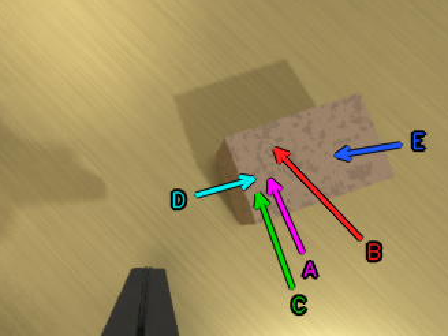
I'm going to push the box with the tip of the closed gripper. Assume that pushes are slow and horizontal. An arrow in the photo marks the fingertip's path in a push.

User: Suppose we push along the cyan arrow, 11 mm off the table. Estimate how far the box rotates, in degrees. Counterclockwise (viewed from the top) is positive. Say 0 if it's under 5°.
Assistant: 0
